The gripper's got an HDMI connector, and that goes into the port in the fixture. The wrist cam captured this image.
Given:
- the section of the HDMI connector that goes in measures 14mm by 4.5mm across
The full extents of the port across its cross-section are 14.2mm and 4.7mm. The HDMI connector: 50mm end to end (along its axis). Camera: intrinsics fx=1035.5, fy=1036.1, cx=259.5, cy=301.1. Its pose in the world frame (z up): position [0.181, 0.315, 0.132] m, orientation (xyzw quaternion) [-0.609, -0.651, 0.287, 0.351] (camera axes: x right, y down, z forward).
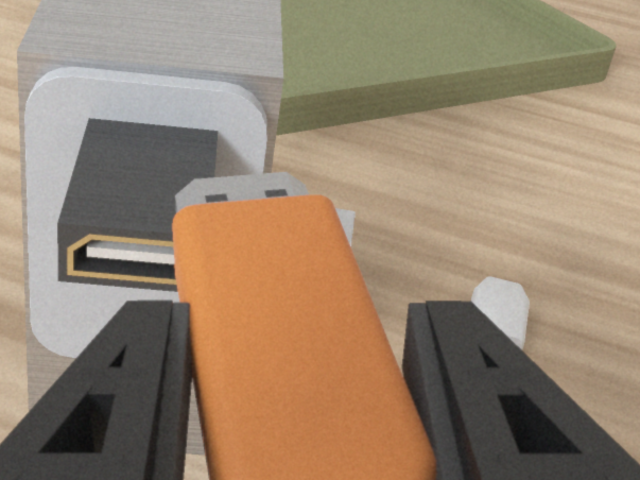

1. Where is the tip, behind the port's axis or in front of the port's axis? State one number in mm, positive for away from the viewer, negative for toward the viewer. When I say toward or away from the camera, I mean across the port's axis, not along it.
-15
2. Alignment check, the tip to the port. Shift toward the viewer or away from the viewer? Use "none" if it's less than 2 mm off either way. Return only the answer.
Away
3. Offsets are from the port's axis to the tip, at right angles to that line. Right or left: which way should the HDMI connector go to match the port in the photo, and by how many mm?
Left, 11 mm
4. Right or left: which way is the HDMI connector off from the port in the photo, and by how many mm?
Right, 11 mm
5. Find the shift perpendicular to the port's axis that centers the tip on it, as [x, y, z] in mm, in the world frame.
[0.1, -11.6, -14.6]
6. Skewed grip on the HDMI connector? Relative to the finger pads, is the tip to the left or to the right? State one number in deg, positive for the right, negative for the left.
-9.3
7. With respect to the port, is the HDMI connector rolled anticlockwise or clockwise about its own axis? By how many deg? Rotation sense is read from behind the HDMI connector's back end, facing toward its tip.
Anticlockwise, 6.1°
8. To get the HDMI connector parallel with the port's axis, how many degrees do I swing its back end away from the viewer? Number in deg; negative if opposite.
-0.6
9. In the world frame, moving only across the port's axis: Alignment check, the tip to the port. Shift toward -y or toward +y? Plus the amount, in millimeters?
-y, 12 mm
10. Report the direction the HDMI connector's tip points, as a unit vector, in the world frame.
[-0.98, -0.17, 0.02]
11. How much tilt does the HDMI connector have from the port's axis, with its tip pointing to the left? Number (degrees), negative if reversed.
9.5
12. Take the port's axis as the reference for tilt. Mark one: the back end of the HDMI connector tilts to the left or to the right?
right
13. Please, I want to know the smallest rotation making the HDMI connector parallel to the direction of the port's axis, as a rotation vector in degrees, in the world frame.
[0, -1, -9]
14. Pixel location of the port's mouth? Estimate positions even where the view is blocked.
[132, 259]
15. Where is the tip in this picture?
[240, 192]
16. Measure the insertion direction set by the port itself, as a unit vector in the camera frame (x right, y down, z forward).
[0.00, -0.59, 0.81]
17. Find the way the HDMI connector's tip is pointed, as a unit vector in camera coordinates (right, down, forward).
[-0.16, -0.61, 0.78]
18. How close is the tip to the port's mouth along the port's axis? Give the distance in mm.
7 mm
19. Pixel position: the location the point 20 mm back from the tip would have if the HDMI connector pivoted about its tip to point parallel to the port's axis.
[236, 303]
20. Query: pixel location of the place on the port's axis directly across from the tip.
[126, 293]
